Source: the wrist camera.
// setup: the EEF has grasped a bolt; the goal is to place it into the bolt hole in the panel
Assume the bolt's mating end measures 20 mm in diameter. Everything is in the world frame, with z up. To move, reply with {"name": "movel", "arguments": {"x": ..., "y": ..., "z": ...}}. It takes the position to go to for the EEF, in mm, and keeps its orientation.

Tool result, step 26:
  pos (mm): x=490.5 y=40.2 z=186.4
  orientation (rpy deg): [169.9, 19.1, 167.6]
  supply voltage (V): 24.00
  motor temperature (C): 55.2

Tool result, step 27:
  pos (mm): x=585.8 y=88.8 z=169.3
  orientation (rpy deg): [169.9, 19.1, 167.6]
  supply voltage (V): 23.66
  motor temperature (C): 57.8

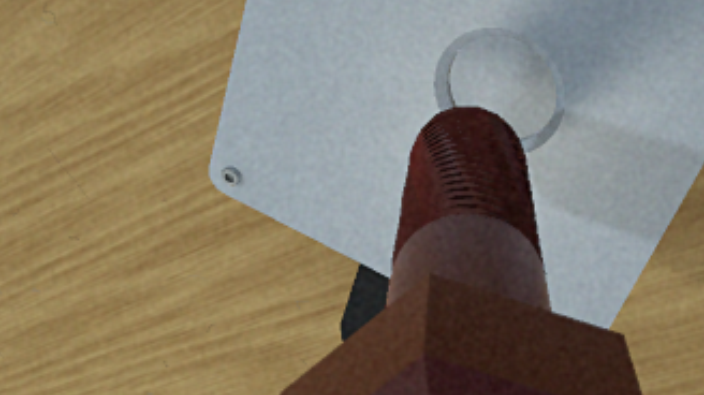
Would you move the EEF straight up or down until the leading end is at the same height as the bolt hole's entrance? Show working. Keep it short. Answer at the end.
Now at x=585.8 y=88.8 z=169.3
Move by x=0.0 y=0.0 z=-16.5
x: 585.8 + 0.0 = 585.8
y: 88.8 + 0.0 = 88.8
z: 169.3 - 16.5 = 152.8
Answer: {"name": "movel", "arguments": {"x": 585.8, "y": 88.8, "z": 152.8}}
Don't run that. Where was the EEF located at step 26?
x=490.5 y=40.2 z=186.4
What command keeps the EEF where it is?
{"name": "movel", "arguments": {"x": 585.8, "y": 88.8, "z": 169.3}}
